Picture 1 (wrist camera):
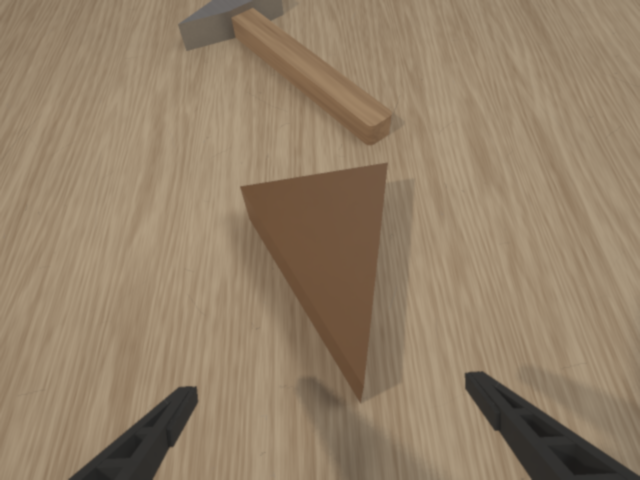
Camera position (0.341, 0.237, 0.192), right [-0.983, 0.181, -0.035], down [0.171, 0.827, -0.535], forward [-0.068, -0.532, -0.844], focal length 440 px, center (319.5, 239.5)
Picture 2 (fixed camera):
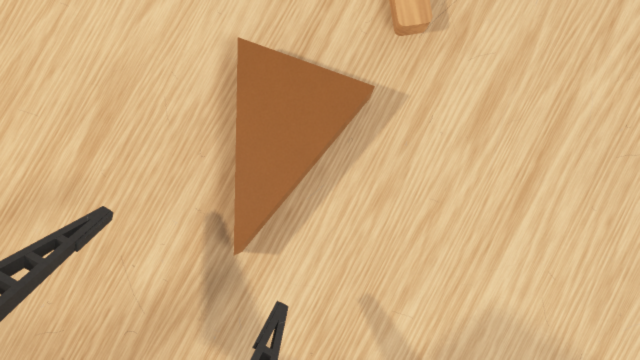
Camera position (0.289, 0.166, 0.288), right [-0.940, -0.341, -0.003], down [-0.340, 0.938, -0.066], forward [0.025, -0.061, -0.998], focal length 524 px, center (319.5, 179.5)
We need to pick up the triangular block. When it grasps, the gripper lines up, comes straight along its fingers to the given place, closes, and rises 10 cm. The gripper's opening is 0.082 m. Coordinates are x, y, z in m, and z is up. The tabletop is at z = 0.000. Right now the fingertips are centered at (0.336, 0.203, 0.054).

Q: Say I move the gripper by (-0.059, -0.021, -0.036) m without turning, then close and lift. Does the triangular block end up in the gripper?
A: No.
